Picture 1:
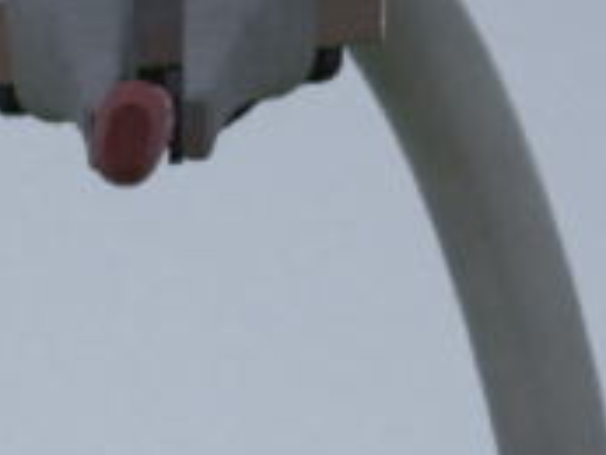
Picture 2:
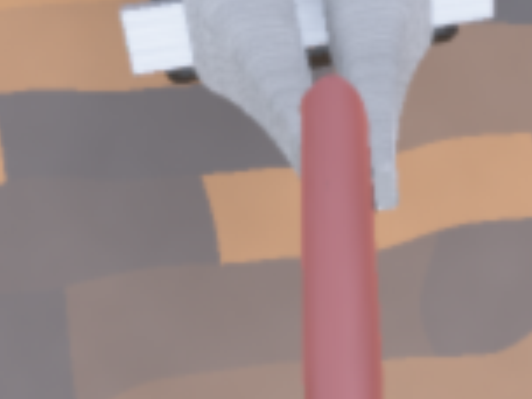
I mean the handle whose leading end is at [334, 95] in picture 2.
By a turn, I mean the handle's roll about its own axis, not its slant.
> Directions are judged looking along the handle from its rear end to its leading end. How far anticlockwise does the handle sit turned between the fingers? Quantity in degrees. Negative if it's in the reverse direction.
16
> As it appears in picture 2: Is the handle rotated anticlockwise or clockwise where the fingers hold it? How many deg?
anticlockwise, 16°
